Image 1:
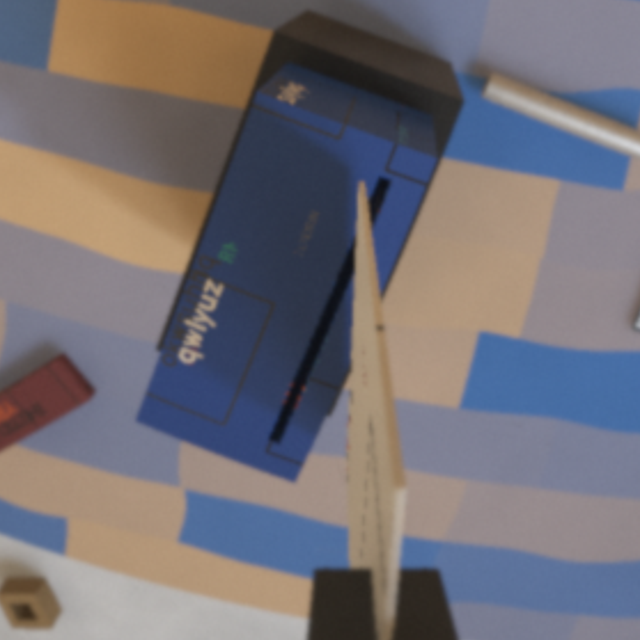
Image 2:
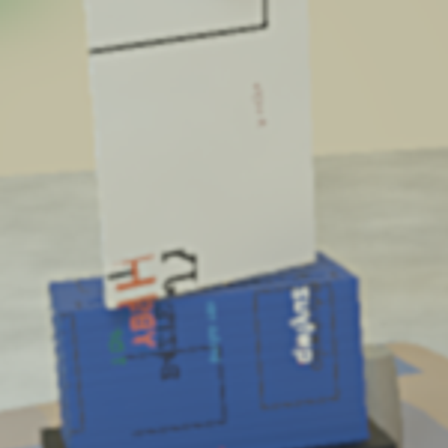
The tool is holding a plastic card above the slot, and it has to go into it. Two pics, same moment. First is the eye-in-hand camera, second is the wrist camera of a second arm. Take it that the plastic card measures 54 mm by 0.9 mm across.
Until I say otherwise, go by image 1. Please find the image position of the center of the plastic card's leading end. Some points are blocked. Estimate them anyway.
(355, 329)
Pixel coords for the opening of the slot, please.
(326, 319)
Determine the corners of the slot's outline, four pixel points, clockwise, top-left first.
(378, 177), (390, 181), (279, 443), (268, 439)
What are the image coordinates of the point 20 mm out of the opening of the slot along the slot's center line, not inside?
(314, 369)
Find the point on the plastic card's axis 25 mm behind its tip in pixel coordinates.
(359, 400)
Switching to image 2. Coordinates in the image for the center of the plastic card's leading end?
(214, 283)
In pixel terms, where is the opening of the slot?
(207, 287)
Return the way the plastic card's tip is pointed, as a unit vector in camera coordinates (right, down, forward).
[0.07, 0.96, 0.26]
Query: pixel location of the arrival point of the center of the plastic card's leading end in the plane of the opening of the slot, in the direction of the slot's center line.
(215, 292)
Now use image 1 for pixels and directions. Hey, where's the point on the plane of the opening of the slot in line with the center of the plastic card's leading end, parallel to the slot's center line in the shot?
(355, 325)
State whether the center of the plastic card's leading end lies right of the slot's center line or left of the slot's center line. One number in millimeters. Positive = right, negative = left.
5.1
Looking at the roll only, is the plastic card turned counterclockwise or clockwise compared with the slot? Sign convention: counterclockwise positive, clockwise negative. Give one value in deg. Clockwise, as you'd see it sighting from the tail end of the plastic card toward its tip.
18
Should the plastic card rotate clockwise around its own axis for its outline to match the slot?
yes
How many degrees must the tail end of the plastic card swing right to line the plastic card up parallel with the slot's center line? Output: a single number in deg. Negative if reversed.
-5
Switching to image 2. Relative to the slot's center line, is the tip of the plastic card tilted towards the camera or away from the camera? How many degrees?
5° away
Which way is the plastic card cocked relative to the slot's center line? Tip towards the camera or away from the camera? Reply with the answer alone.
away
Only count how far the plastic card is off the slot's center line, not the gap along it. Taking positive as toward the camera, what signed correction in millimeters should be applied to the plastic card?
-4.8 mm
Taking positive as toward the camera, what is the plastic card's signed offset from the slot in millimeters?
+4.8 mm
